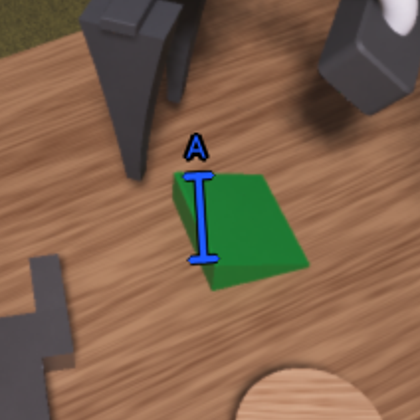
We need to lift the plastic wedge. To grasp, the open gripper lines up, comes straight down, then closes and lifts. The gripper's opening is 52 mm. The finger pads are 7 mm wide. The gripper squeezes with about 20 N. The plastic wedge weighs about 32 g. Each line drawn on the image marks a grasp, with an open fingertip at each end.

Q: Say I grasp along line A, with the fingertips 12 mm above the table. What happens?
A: A finger hits the plastic wedge on the way in.
